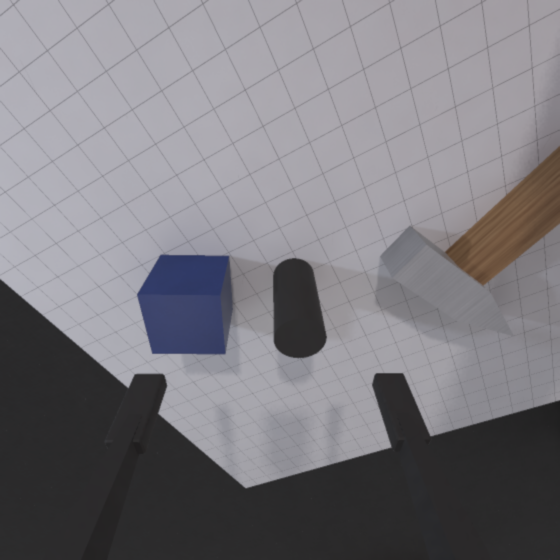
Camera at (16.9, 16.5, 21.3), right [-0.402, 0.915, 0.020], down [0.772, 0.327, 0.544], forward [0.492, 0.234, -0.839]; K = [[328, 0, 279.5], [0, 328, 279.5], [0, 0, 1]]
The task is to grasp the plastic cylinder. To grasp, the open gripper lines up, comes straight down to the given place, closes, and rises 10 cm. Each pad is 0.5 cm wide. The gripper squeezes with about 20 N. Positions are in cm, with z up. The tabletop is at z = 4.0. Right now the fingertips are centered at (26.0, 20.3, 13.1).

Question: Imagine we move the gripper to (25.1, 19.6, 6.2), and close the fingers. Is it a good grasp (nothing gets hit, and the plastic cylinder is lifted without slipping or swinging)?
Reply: No

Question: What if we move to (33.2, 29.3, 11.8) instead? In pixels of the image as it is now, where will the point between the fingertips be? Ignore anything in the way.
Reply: (365, 480)

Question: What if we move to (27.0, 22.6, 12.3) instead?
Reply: (312, 394)

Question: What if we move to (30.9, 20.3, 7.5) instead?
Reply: (238, 356)

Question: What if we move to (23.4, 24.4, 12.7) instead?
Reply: (399, 356)

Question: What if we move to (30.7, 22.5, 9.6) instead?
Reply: (275, 393)

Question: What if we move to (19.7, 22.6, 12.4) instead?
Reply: (418, 256)
